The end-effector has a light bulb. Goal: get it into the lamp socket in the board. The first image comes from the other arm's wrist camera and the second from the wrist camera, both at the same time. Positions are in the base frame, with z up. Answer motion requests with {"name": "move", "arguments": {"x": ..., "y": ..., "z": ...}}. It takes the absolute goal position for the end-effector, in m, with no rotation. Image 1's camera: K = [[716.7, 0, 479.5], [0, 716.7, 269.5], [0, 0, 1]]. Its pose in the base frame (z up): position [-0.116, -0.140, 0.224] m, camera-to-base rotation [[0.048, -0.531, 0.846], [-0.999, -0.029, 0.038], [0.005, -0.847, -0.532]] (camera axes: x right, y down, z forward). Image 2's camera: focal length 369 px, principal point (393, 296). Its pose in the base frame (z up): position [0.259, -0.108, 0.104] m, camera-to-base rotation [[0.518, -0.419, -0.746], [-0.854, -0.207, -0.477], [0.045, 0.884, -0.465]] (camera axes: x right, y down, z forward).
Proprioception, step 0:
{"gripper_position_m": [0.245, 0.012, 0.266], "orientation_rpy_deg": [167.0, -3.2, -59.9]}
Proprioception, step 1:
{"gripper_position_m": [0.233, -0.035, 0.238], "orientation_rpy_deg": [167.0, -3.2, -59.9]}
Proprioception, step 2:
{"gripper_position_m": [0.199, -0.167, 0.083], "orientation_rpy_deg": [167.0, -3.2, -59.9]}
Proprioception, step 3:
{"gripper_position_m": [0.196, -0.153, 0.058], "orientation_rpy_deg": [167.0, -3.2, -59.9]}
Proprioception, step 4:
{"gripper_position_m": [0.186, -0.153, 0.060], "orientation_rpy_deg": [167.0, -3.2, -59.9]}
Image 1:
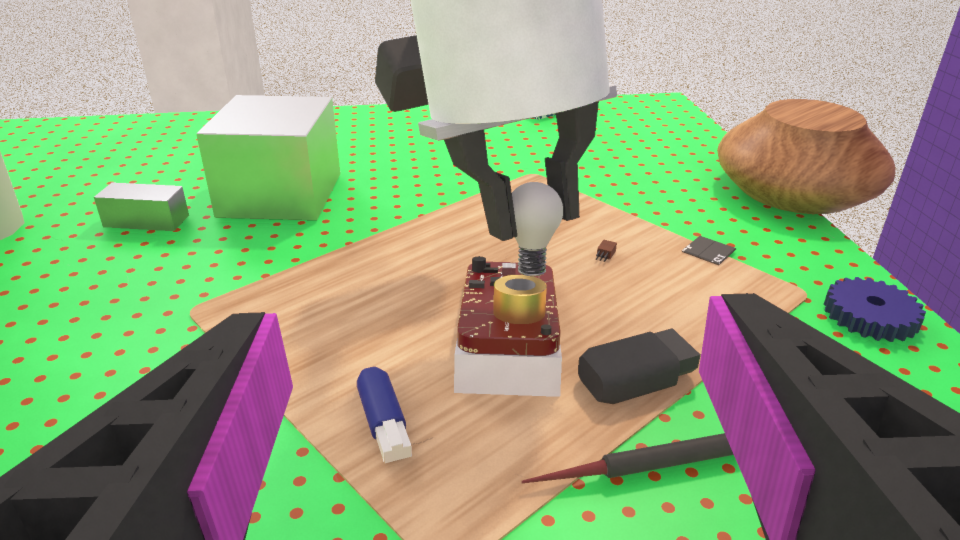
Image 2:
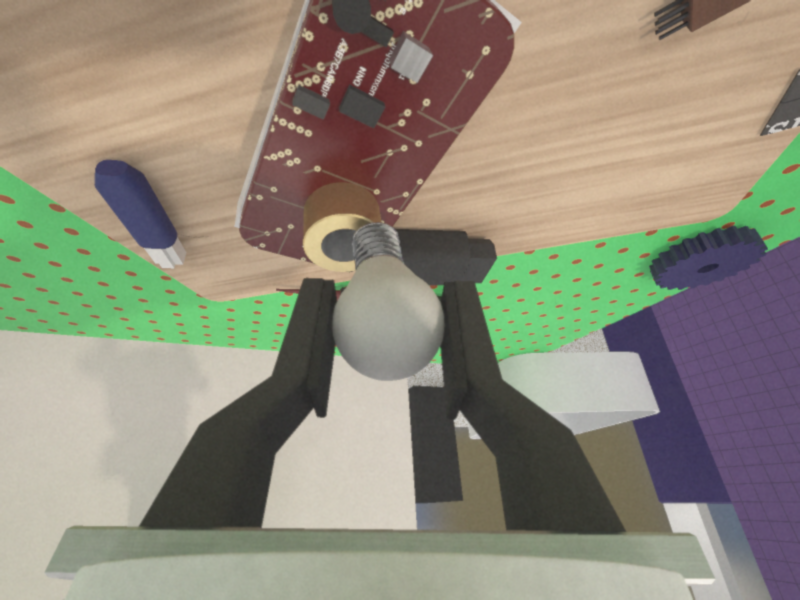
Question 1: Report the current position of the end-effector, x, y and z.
[0.186, -0.153, 0.060]
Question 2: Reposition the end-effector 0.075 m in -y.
{"name": "move", "arguments": {"x": 0.186, "y": -0.228, "z": 0.060}}
